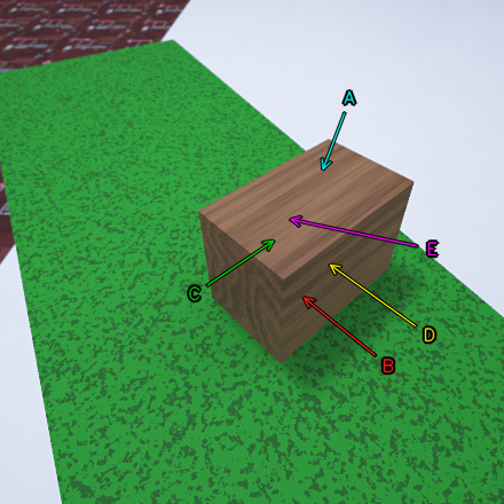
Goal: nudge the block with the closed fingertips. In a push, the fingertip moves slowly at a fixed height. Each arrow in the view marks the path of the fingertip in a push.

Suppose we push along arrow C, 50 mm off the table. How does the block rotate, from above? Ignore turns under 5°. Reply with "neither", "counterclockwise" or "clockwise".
neither
